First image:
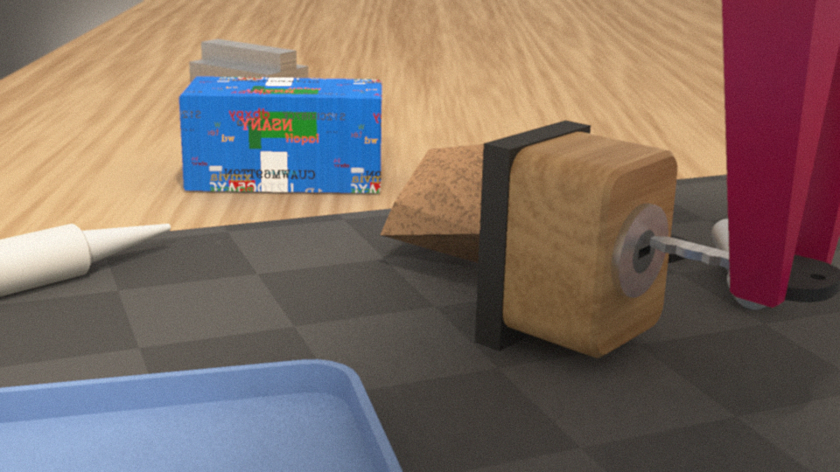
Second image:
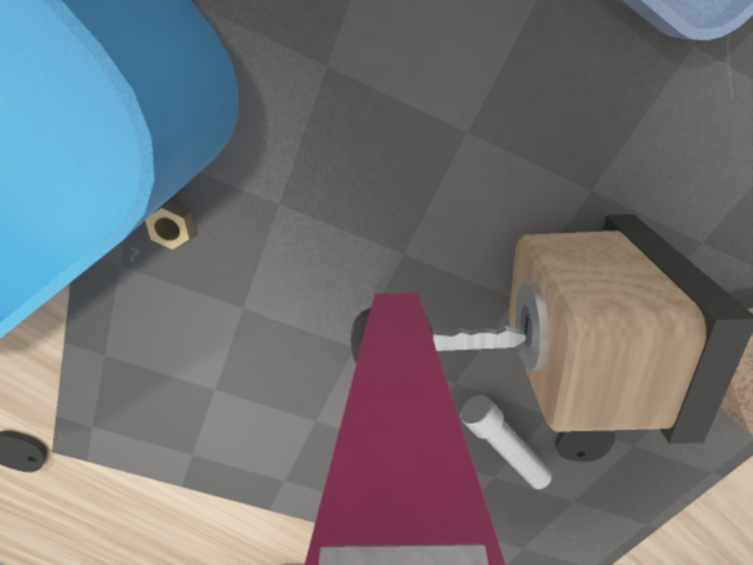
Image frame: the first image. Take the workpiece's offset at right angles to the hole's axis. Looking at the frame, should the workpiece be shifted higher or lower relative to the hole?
Lower
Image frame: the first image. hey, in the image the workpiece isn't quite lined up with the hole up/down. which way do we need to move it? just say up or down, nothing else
down
